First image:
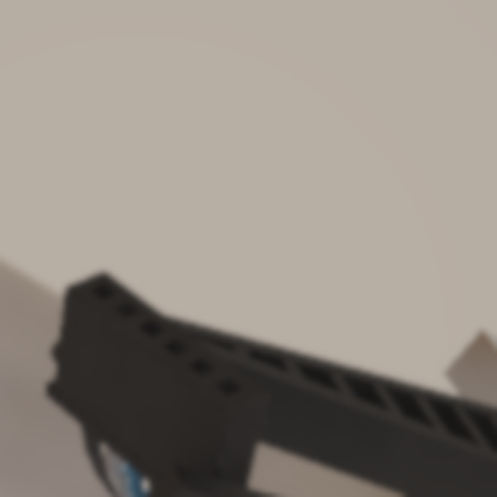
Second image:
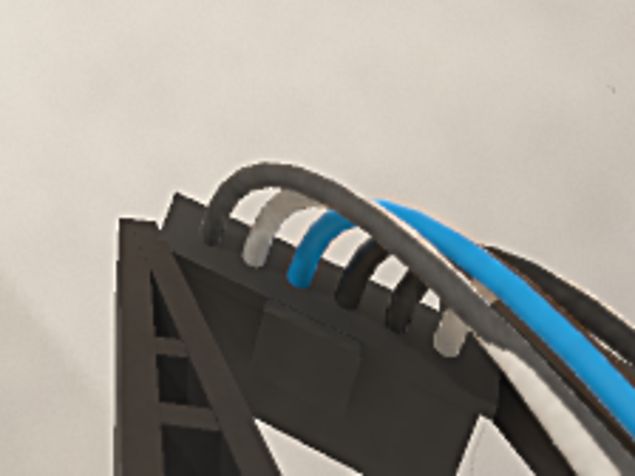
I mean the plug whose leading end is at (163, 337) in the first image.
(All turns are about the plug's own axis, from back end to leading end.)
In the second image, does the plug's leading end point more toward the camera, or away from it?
Away

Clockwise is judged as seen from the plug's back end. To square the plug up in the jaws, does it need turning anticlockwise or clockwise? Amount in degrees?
24.6° anticlockwise

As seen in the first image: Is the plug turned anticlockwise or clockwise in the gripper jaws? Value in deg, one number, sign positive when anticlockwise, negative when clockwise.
24.6
